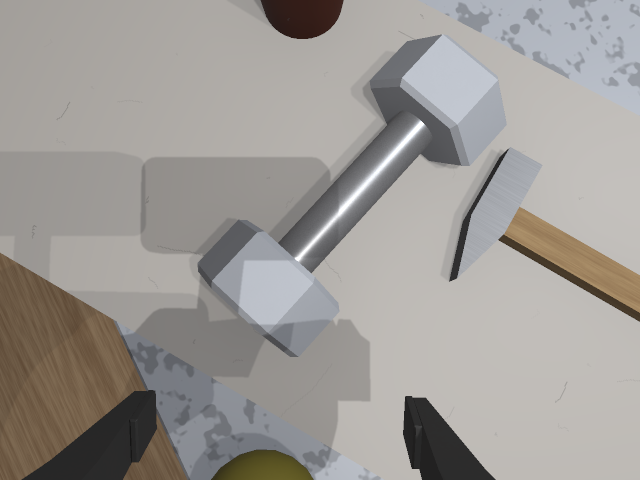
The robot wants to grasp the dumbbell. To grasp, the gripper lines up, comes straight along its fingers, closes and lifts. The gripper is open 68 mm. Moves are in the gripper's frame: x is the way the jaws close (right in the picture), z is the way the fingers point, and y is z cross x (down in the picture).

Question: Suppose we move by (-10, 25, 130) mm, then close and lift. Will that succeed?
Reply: No

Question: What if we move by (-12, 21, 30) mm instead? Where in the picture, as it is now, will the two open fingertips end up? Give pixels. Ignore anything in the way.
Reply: (146, 424) and (352, 428)

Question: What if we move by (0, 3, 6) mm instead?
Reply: (162, 410) and (400, 415)

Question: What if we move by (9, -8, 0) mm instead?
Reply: (190, 383) and (439, 388)

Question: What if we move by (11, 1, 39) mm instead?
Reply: (219, 359) and (420, 363)

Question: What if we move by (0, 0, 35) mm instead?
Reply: (185, 359) and (389, 364)
